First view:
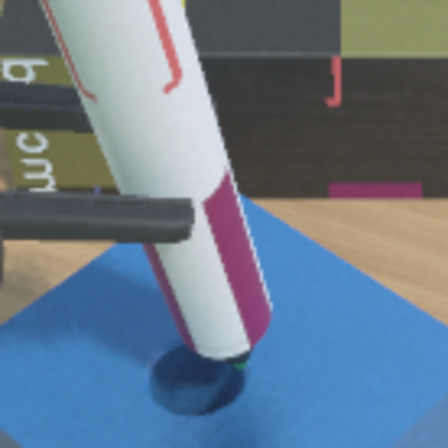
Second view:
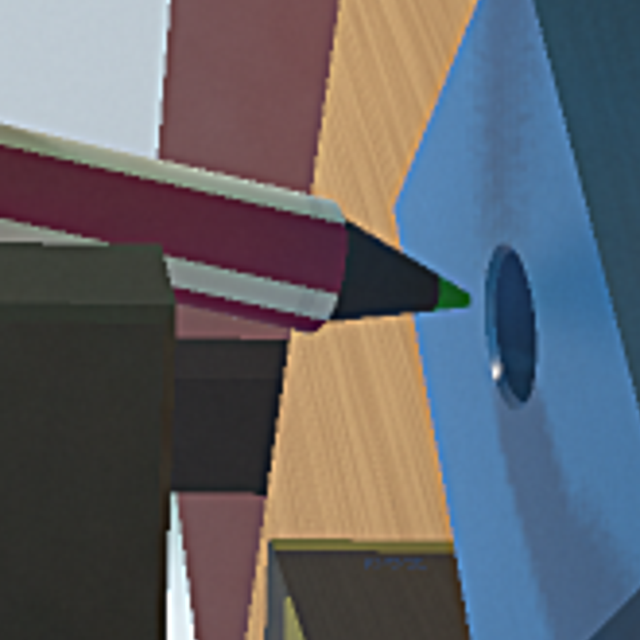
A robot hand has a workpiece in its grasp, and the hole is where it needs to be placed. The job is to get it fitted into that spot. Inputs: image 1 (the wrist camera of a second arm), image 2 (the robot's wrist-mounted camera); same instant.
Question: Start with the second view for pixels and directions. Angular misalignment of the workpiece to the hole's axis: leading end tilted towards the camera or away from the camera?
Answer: Away
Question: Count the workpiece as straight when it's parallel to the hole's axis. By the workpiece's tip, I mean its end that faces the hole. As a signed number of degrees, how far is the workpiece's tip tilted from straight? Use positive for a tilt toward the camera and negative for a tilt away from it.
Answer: -10°
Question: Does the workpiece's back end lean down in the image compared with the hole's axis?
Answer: No
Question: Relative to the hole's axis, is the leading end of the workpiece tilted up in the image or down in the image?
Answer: Down
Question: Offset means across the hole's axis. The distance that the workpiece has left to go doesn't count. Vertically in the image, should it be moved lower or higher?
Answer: Lower
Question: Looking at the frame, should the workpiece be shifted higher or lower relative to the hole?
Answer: Lower
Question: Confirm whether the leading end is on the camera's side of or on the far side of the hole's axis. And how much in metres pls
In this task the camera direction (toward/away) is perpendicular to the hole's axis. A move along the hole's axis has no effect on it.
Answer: 0.0071 m to the far side
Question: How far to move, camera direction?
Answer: 7.1 mm toward the camera.
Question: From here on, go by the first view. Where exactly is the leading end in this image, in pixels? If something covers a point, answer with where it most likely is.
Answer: (241, 365)
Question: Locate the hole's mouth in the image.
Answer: (196, 374)
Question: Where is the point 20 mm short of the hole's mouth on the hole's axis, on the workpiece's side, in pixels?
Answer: (186, 293)
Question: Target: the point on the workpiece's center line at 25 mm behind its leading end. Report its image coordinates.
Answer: (216, 294)
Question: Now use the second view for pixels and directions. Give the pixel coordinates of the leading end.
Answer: (469, 300)
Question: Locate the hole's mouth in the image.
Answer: (509, 326)
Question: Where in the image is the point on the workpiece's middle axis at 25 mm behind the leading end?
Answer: (261, 253)
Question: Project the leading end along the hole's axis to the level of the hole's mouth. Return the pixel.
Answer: (487, 300)
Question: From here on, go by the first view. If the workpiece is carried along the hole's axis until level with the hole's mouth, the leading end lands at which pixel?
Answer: (242, 373)
